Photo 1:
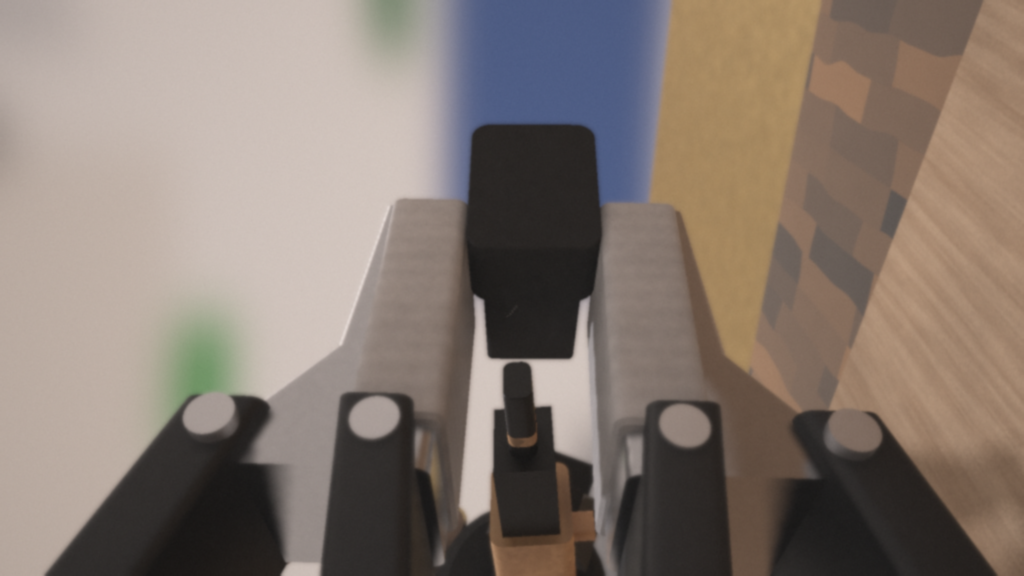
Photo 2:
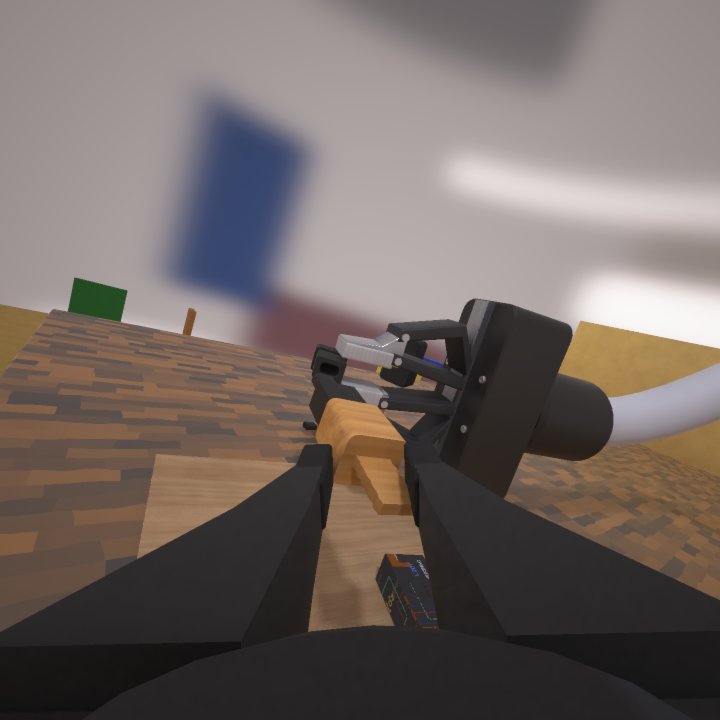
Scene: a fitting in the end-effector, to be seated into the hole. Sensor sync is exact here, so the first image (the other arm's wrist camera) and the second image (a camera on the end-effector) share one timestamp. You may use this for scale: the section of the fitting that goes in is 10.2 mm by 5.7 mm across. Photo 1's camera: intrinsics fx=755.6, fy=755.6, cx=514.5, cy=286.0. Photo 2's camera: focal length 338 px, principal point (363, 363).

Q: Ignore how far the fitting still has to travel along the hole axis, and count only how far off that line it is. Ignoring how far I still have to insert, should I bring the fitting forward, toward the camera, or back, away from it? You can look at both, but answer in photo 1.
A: I should bring it forward.
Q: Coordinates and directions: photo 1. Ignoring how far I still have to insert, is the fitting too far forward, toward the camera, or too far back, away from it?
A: It's too far back.
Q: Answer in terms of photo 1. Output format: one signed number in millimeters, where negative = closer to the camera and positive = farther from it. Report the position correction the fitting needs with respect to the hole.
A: -4.2
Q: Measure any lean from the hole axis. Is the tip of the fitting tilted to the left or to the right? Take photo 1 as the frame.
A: The tip is tilted to the left.
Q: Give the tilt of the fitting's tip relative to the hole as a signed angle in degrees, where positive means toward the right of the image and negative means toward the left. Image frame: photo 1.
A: -5°
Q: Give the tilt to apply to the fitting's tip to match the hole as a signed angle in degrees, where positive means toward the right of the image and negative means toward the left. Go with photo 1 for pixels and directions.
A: +5°
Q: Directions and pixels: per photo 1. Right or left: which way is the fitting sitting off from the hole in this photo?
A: left
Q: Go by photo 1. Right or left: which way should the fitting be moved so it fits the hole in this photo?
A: right
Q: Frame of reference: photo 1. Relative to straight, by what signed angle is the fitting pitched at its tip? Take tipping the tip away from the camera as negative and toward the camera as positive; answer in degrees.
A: -17°
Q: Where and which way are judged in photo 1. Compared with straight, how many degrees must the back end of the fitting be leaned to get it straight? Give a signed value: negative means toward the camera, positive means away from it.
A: +17°
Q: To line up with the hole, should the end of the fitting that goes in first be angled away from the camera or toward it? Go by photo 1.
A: toward
